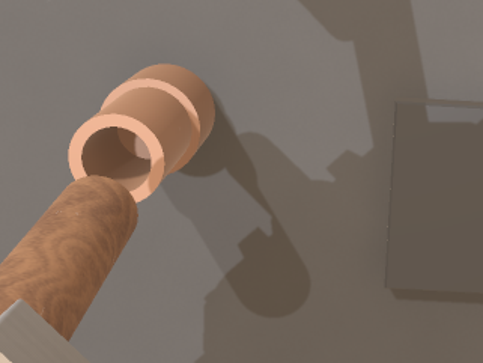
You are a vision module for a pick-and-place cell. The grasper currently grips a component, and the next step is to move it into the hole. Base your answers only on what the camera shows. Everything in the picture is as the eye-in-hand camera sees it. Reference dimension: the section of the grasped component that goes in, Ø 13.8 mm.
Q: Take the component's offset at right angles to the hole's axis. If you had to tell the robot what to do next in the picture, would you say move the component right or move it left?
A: I'd say move it left.

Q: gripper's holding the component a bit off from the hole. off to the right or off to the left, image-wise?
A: to the right

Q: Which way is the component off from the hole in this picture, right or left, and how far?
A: Right, 7 mm

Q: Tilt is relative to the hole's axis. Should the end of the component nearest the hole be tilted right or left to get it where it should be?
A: right

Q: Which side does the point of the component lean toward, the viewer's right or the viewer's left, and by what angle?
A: The viewer's left, 2°

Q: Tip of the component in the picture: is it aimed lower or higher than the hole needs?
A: higher

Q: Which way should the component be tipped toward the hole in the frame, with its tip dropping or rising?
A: dropping

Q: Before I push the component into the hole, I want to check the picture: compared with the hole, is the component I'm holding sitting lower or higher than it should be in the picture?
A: higher

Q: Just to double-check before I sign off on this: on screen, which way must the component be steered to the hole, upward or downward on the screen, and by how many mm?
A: Downward, 1 mm
